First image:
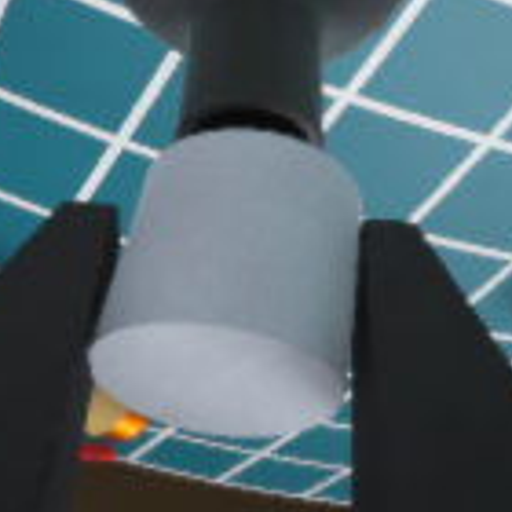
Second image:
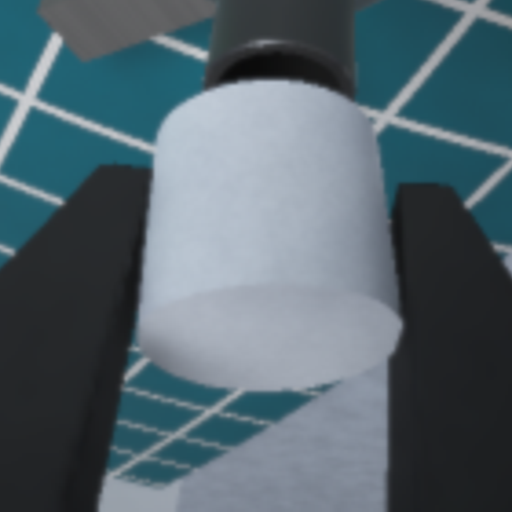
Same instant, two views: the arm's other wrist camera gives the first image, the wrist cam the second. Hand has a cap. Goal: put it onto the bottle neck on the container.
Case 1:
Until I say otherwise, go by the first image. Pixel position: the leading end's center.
(252, 199)
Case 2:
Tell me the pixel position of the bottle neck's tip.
(248, 149)
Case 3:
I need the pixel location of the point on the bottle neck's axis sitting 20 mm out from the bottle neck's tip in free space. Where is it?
(236, 293)
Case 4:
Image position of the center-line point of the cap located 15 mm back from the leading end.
(229, 313)
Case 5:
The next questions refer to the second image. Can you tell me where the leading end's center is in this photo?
(266, 149)
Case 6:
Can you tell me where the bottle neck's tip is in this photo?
(278, 94)
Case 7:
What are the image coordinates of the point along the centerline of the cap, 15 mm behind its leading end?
(268, 267)
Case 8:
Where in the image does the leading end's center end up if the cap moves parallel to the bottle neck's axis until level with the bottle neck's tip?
(271, 97)
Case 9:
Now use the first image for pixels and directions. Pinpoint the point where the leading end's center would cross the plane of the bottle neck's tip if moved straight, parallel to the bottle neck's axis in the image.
(255, 147)
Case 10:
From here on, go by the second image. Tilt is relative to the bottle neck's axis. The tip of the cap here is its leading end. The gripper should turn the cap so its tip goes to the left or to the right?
So the tip goes to the right.
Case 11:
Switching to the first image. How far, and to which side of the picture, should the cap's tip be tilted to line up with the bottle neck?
5° to the left
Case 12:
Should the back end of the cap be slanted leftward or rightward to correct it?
It should be slanted rightward.
